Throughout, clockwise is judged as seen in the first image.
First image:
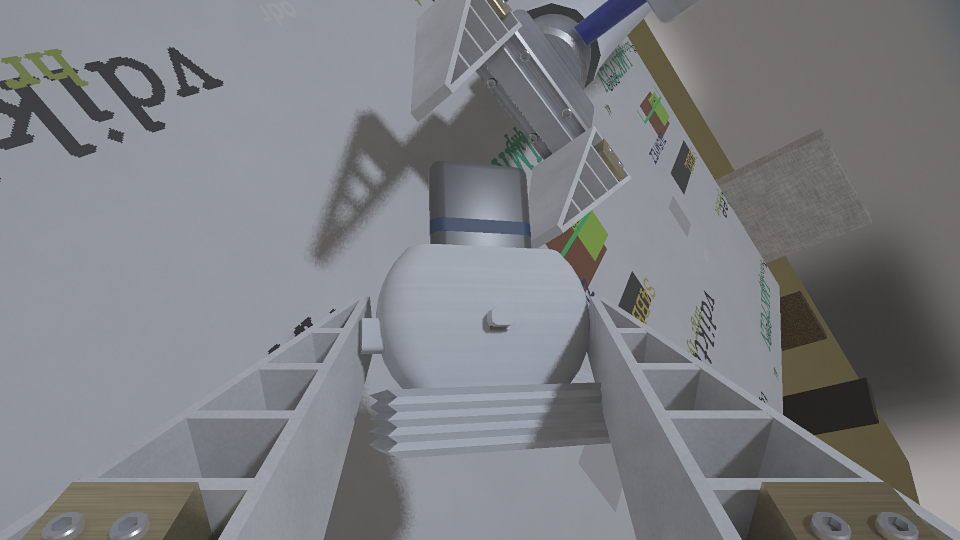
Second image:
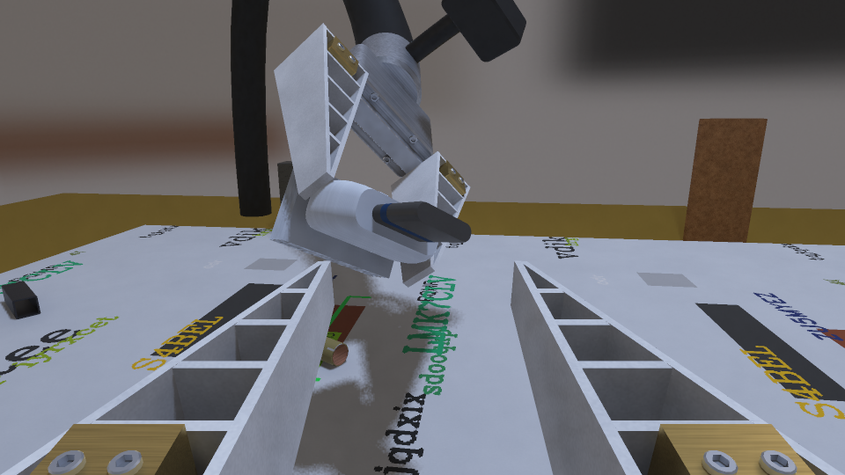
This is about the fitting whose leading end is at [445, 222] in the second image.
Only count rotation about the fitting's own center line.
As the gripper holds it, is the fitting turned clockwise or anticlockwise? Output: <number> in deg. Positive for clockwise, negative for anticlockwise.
18

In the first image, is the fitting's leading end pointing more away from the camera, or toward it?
Away
